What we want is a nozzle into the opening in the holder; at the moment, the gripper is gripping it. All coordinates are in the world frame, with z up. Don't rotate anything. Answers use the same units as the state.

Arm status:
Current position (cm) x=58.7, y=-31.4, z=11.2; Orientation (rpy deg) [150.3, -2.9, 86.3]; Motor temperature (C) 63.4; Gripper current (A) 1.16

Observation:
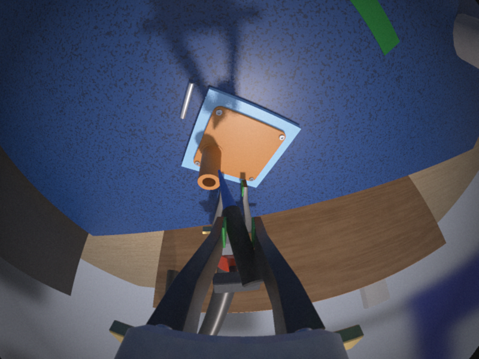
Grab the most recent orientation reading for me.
[150.3, -2.9, 86.3]
